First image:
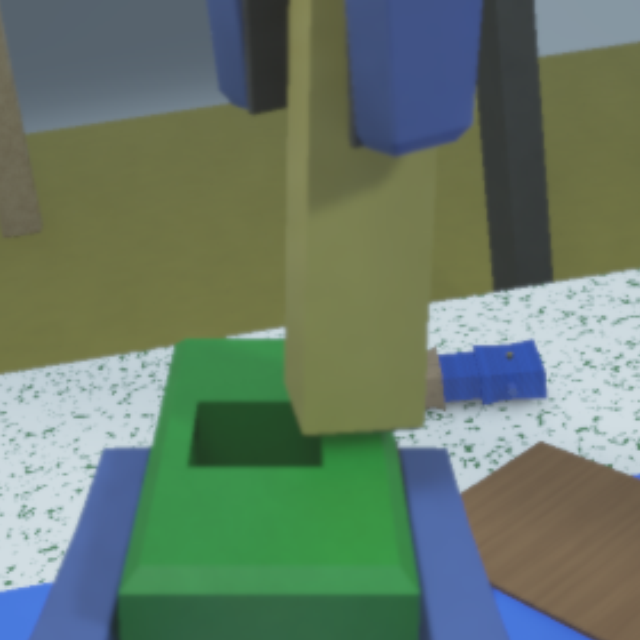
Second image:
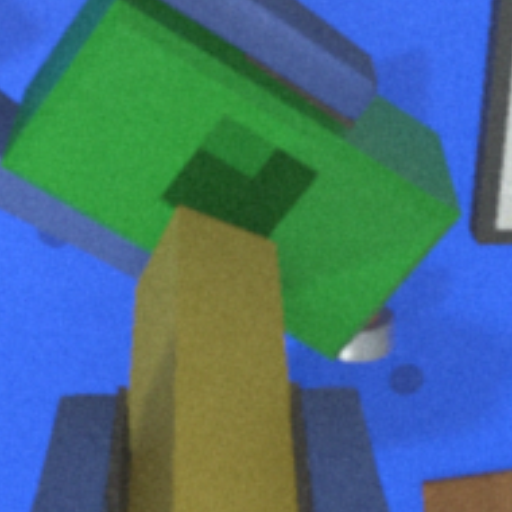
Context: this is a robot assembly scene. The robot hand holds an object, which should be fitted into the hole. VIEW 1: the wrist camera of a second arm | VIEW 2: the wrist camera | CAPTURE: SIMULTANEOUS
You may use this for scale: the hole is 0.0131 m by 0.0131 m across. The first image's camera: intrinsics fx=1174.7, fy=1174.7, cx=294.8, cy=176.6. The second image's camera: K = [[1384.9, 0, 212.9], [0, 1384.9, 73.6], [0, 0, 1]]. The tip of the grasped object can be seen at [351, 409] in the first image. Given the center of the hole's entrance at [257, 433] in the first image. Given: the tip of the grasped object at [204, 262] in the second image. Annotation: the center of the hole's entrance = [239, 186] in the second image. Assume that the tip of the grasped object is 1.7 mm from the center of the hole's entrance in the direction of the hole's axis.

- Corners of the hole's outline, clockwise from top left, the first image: [197, 401], [320, 401], [323, 467], [186, 467]
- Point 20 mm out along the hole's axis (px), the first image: [255, 248]
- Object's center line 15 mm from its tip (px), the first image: [355, 270]
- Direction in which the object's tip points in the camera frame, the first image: [-0.01, 0.97, 0.26]
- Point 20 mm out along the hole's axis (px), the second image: [238, 283]
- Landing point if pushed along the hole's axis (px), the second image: [205, 254]
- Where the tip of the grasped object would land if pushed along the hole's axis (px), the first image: [351, 423]
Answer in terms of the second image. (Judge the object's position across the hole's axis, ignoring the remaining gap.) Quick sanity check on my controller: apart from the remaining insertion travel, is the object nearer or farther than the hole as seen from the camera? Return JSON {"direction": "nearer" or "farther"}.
{"direction": "farther"}
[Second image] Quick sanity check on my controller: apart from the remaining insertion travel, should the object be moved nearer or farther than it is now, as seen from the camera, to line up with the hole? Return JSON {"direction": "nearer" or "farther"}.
{"direction": "nearer"}
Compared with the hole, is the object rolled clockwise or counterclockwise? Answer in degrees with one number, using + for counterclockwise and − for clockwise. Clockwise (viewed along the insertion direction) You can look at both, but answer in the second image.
9
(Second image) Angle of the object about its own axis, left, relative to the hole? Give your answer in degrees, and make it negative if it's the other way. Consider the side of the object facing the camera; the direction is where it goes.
9
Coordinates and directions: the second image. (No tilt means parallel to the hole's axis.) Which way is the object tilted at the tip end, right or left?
Left
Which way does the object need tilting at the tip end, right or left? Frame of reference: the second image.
Right
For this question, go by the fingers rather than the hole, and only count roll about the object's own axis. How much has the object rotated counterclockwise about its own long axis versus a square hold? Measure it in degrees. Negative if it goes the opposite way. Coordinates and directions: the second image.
-27
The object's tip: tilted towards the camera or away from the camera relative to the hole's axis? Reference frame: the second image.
Towards
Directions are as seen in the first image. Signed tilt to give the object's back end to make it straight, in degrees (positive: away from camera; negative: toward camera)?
-3°
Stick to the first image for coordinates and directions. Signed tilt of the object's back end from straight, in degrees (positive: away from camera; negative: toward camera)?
+3°
